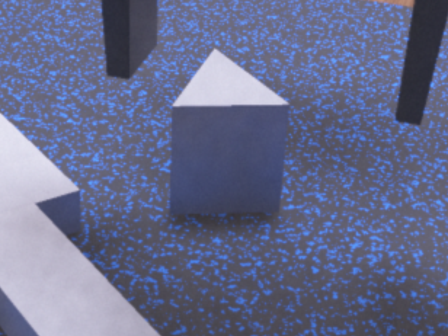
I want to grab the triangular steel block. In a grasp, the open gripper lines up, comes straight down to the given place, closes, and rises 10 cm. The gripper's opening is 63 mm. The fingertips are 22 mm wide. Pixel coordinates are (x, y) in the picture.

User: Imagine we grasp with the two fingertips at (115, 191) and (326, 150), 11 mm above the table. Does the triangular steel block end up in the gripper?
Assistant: Yes
